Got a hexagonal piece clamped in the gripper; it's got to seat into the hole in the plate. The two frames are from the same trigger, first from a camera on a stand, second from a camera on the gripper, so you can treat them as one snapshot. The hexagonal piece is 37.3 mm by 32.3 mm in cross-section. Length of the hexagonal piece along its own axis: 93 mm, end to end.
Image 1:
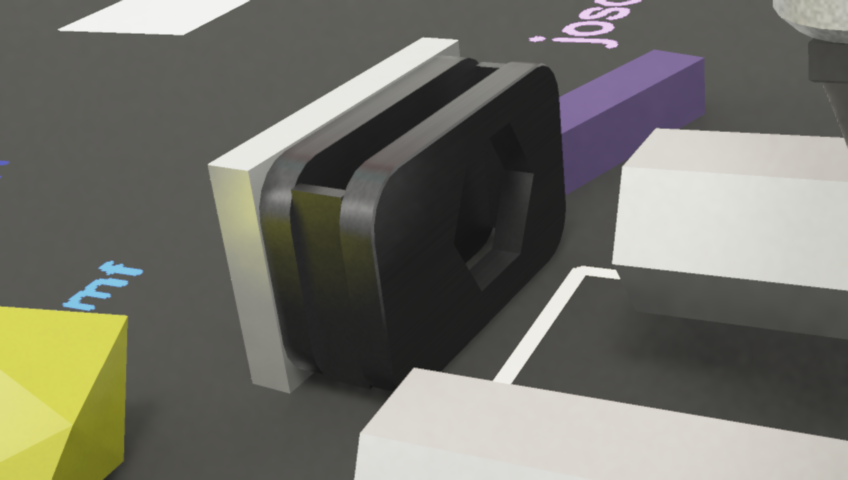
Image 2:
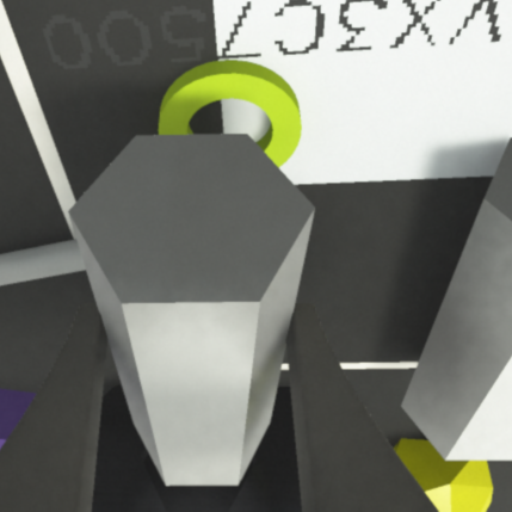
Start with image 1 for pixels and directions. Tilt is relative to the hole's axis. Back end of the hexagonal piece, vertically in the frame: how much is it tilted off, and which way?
3°, up
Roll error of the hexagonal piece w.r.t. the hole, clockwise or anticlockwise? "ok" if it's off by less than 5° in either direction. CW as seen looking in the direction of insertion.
ok
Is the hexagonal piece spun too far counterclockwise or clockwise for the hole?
Counterclockwise
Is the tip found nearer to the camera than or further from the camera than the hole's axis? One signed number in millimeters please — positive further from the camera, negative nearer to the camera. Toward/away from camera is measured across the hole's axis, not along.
-2.0
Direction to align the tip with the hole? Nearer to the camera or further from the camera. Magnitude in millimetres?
2.0 mm further
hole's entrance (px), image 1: [495, 206]
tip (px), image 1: [646, 220]
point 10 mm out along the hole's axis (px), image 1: [536, 212]
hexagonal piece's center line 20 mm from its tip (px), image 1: [744, 229]
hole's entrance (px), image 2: [198, 457]
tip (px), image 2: [201, 423]
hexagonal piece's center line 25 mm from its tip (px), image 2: [199, 387]
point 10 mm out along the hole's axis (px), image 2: [198, 446]
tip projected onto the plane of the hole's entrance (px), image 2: [200, 466]
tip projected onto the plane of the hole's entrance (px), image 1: [492, 197]
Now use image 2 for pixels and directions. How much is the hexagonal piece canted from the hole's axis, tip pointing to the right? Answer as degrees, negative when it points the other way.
1
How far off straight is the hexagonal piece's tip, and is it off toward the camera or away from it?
3°, away from the camera
